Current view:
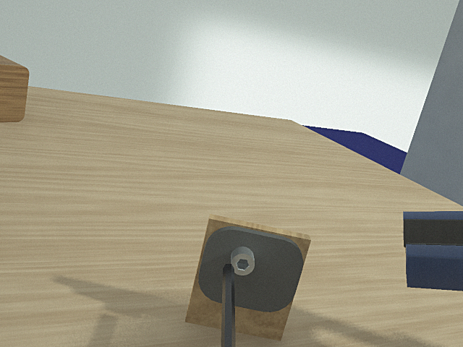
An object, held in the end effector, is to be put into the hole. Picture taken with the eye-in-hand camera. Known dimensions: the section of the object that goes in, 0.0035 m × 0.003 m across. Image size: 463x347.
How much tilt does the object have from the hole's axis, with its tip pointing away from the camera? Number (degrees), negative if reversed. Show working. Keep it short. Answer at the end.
If it were straight, the object would be seen about 27° from end-on
It's seen about 27° from end-on
Its back end leans 27 - 27 = 0°
=> 0
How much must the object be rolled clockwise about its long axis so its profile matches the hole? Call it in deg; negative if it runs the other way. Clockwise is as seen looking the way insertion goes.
13
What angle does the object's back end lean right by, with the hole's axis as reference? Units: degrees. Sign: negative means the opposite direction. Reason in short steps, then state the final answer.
Tip at [228, 267]
30 mm back along its center line: [228, 322]
If it were straight, that would be at [228, 322]
The difference has a component of 0.0 px right
At about 3.91 px/mm, that's 0.0 / 3.91 = 0.0 mm
Its back end leans asin(0.0 / 30) = 0° that way
=> 0
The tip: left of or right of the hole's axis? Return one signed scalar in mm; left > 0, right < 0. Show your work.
Tip at [228, 267], hole at [242, 264]
Gap along the axis ≈ 2.1 mm
Pushed straight in, it lands at [228, 264]
Its miss has a component of 14.1 px left
Scale that way ≈ 3.18 px/mm
Offset = 14.1 / 3.18 = 4.4 mm
=> 4.4
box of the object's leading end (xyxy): [223, 263, 233, 272]
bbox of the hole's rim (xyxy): [236, 259, 248, 269]
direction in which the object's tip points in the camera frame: [0.00, -0.30, 0.96]
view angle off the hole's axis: 27°
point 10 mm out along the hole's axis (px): [243, 280]
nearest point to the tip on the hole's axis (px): [242, 267]
